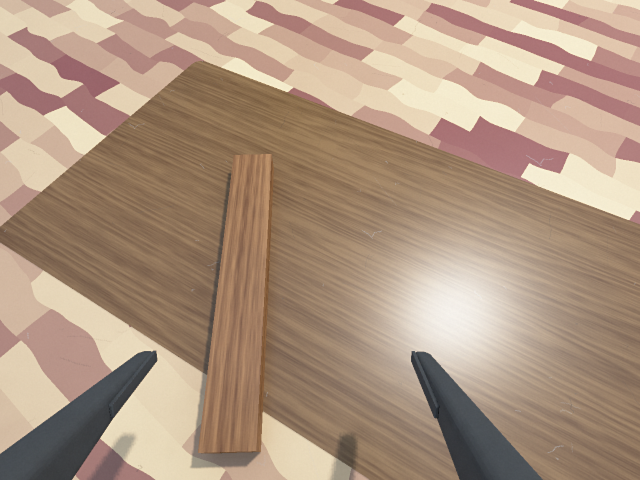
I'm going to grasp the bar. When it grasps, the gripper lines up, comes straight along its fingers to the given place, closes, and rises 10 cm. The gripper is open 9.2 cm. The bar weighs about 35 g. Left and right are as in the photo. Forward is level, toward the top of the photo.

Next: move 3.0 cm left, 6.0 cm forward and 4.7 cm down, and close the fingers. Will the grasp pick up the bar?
Yes.

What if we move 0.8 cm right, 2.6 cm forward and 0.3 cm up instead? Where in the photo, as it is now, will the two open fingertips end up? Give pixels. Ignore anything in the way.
(188, 285) and (424, 285)

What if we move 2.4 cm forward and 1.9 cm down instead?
(185, 310) and (395, 310)

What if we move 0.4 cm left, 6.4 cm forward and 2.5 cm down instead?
(196, 239) and (378, 239)

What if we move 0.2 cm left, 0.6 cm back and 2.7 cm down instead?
(173, 385) and (394, 386)

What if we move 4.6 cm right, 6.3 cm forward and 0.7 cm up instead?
(289, 203) and (502, 202)

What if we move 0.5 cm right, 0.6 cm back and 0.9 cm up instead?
(159, 366) and (434, 367)

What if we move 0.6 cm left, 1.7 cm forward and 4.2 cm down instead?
(185, 341) and (376, 342)

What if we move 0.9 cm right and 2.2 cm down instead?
(198, 368) and (421, 368)
